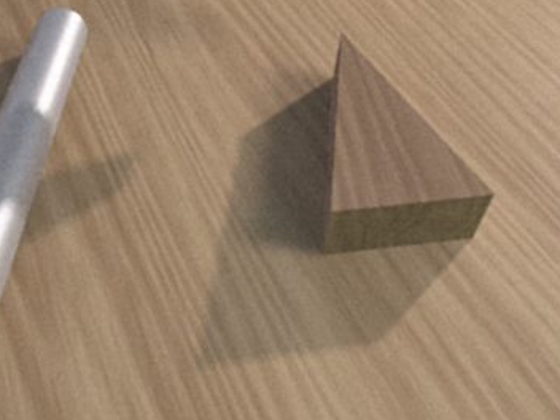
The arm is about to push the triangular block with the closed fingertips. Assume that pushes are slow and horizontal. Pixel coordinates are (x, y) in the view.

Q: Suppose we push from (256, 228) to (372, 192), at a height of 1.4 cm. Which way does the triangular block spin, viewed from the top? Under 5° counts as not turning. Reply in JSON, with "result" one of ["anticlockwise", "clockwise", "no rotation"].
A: {"result": "anticlockwise"}

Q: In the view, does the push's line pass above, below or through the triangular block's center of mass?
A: Below it

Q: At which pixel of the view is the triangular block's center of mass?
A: (378, 159)

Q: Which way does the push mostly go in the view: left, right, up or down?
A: right
